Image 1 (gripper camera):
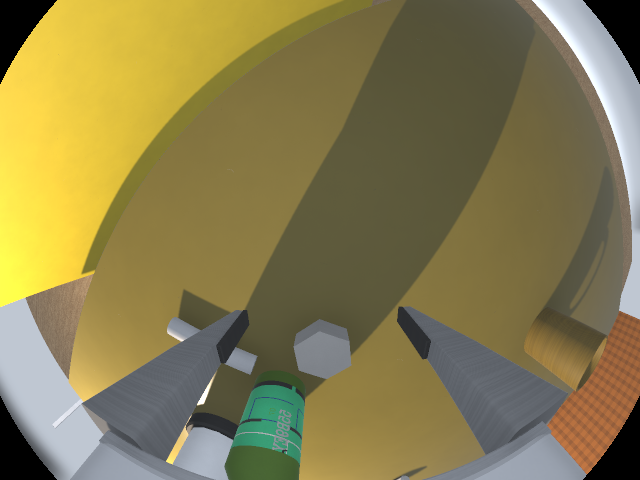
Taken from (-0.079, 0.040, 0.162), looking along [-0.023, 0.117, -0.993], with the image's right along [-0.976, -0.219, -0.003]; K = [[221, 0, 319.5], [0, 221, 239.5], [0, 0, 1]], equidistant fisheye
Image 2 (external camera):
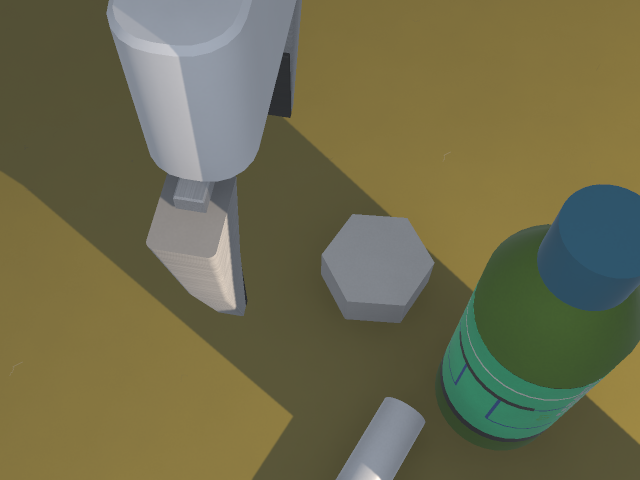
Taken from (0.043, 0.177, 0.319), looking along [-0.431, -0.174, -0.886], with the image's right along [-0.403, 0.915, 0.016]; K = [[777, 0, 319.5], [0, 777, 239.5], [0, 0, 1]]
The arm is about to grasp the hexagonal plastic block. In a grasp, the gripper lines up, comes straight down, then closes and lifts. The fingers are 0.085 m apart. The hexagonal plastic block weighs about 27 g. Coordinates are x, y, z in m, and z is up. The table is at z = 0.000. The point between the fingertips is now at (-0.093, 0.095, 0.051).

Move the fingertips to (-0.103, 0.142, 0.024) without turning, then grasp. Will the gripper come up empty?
Yes.

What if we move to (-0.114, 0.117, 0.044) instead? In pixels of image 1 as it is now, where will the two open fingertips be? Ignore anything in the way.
(279, 348) and (410, 341)

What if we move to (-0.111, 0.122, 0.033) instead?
(277, 344) and (399, 339)

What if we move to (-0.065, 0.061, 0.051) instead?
(209, 247) and (366, 244)
